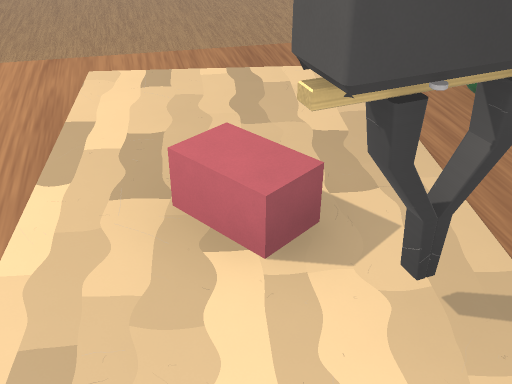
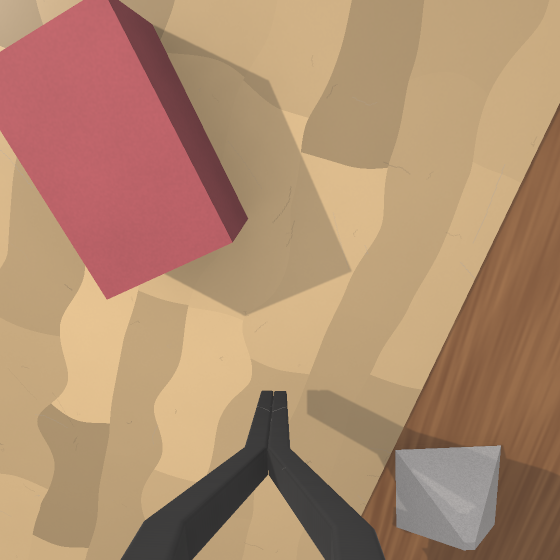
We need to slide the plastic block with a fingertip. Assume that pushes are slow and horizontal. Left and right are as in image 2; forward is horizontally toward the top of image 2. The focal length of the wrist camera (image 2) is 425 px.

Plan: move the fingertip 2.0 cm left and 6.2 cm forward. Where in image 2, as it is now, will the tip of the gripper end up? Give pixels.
[200, 214]

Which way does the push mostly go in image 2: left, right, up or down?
up

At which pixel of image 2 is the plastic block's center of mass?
[130, 158]

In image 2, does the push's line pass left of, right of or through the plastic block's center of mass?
Right of it

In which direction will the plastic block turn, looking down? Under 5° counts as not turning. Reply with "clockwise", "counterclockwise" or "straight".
counterclockwise
